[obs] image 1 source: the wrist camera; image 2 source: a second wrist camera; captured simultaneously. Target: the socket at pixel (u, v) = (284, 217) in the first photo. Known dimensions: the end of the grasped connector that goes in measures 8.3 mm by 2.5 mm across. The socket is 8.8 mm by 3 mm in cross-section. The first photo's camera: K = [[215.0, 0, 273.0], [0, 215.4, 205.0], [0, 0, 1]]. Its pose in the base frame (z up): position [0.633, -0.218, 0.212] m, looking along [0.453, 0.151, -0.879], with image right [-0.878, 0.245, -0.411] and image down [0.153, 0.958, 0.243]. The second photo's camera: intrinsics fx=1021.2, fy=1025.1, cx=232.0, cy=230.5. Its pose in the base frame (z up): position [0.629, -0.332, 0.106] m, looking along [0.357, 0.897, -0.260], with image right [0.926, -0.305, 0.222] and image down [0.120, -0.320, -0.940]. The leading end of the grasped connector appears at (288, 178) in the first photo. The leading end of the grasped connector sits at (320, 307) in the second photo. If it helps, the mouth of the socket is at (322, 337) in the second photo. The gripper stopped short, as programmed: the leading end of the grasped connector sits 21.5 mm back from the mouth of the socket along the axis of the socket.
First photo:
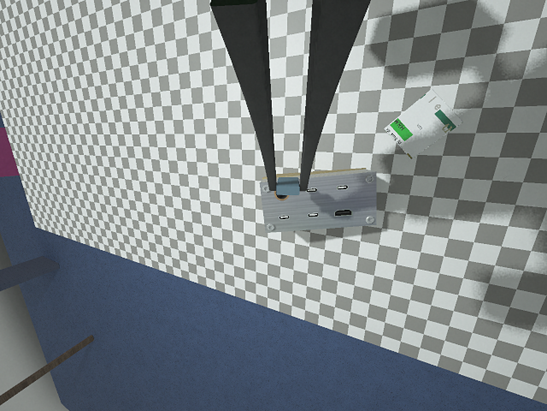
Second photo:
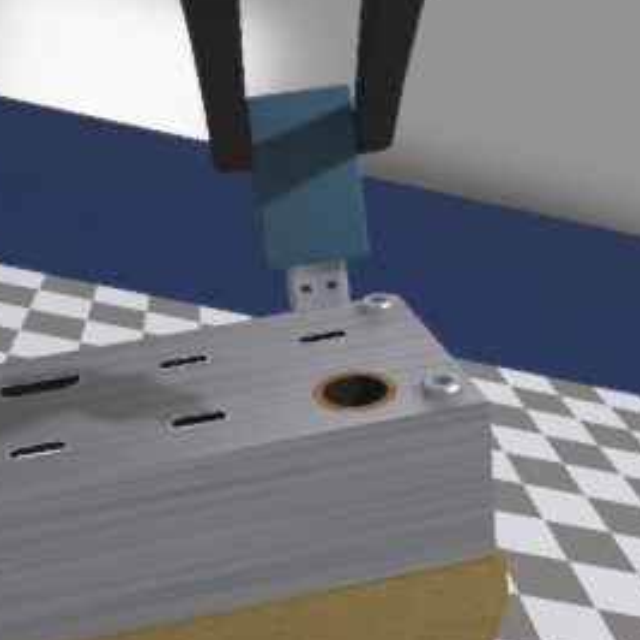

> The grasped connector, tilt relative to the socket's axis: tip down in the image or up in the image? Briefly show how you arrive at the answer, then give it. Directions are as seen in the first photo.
Tip at (288, 178)
30 mm back along its center line: (287, 190)
If it were straight, that would be at (287, 183)
The difference has a component of 6.8 px down in the image
At about 1.62 px/mm, that's 6.8 / 1.62 = 4.2 mm
Its tail end leans asin(4.2 / 30) = 8° that way, so its tip points up in the image
Answer: up
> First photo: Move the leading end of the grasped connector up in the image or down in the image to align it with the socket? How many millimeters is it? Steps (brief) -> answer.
Tip at (288, 178), socket at (284, 217)
Gap along the axis ≈ 21.5 mm
Pushed straight in, it lands at (288, 175)
Its miss has a component of 41.5 px up in the image
Scale that way ≈ 1.14 px/mm
Offset = 41.5 / 1.14 = 36.4 mm
Answer: down, 36.4 mm
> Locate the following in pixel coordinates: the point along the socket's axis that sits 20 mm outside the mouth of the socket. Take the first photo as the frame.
(283, 224)
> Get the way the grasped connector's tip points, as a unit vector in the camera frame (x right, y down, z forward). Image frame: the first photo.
[0.07, -0.36, 0.93]
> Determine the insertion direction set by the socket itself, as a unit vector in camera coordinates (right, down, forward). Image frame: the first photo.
[0.08, -0.23, 0.97]
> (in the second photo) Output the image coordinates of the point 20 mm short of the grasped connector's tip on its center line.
(304, 166)
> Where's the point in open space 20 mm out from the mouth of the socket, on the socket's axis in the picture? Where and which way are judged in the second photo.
(312, 232)
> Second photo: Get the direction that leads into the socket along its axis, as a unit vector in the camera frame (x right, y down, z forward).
[0.12, 0.94, 0.32]
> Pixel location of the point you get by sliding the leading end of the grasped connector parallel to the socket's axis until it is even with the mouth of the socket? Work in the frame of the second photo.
(333, 442)
